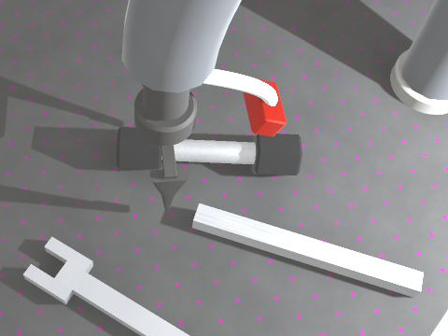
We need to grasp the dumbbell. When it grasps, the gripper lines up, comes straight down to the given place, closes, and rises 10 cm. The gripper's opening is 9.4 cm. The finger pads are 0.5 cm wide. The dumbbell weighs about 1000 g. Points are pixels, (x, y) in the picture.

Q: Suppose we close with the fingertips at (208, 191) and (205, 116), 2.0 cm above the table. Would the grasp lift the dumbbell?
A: Yes.
